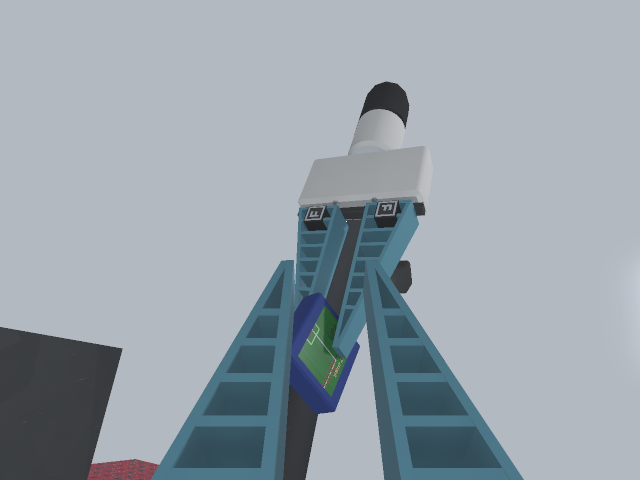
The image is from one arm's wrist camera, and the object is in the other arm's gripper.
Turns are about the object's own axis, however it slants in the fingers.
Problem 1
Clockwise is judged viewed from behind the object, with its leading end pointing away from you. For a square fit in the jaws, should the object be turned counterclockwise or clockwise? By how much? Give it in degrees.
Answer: counterclockwise, 20°
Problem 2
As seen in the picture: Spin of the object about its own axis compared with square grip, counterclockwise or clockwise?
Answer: counterclockwise
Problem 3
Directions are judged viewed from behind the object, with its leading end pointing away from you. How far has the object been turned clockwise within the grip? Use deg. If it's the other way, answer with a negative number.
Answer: 20
